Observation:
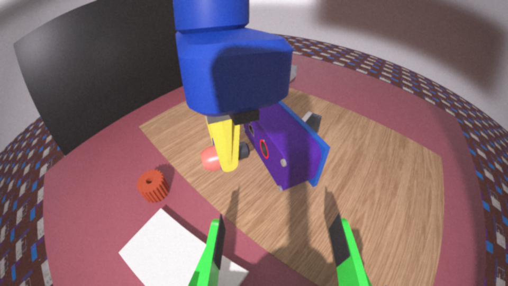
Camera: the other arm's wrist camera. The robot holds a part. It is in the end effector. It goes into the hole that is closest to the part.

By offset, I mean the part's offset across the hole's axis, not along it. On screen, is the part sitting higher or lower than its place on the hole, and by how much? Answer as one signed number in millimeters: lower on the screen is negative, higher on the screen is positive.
+5 mm

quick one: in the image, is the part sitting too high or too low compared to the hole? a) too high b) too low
a

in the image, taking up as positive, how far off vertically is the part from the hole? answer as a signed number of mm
+5 mm
